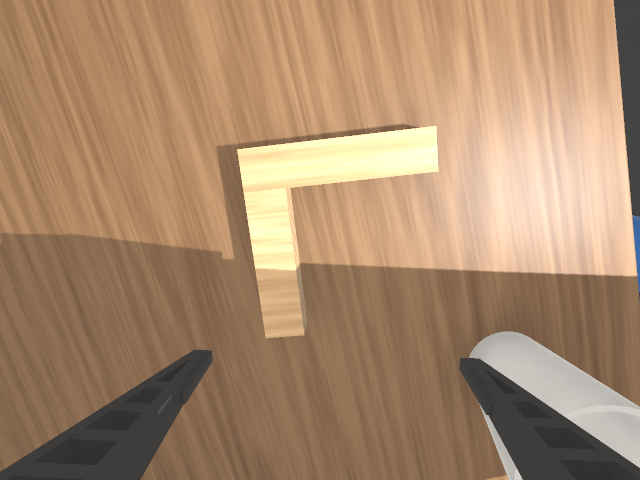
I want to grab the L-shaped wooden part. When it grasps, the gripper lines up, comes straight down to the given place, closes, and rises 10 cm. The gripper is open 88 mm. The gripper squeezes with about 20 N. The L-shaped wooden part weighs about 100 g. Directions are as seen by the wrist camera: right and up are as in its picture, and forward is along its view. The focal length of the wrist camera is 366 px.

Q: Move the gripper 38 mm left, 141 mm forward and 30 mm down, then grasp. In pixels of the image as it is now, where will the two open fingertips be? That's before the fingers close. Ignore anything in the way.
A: (217, 335) and (335, 338)

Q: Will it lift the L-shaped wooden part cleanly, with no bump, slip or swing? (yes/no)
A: no
